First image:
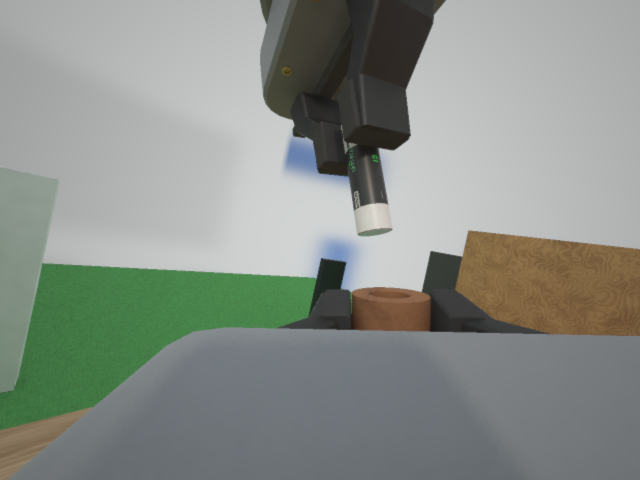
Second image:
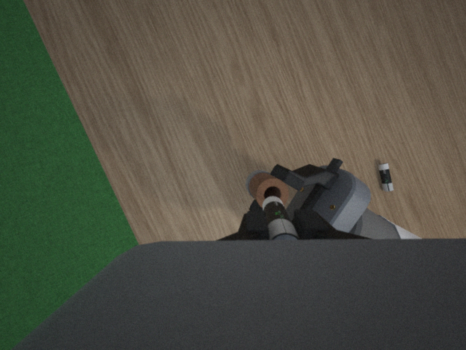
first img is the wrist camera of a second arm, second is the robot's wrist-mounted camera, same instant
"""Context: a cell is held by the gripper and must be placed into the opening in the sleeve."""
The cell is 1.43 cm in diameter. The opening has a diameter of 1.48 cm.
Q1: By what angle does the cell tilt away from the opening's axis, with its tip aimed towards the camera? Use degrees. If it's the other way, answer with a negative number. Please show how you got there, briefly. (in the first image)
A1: Tip at [374, 233]
30 mm back along its center line: [363, 164]
If it were straight, that would be at [374, 159]
The difference has a component of 2.8 px away from the camera
At about 0.79 px/mm, that's 2.8 / 0.79 = 3.5 mm
Its back end leans asin(3.5 / 30) = 7° that way, so its tip points towards the camera
Answer: 7

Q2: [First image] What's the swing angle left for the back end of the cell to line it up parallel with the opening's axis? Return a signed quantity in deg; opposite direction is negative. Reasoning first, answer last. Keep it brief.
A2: Tip at [374, 233]
30 mm back along its center line: [363, 164]
If it were straight, that would be at [374, 159]
The difference has a component of 11.5 px left
At about 2.44 px/mm, that's 11.5 / 2.44 = 4.7 mm
Its back end leans asin(4.7 / 30) = 9° that way, so its tip points right
Answer: -9

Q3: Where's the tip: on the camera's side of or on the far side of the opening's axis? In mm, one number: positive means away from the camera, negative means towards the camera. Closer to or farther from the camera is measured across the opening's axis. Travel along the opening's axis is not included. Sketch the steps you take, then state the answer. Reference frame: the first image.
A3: The first image: tip at [374, 233], opening at [389, 293]
The second image: tip at [272, 205], opening at [272, 194]
Let g be the gap along the axis, d the offset away from the first image's camera, and s the offset to the right in the first image
s ≈ -5.6 mm
In the first image it looks 23.9 mm out along the axis: 0.98 g + 0.19 d + 0.01 s = 23.9
In the second image it looks 4.9 mm out along the axis: 0.39 g - 0.92 d - 0.06 s = 4.9
Solving: g = 23.5 mm, d = 5.0 mm
Answer: 5.0
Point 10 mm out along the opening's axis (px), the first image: [389, 267]
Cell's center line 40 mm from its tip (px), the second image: [281, 235]
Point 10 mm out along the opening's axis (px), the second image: [276, 198]
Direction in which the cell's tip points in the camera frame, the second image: [0.10, -0.20, 0.97]
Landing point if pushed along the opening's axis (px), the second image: [264, 196]
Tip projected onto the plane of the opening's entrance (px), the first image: [374, 290]
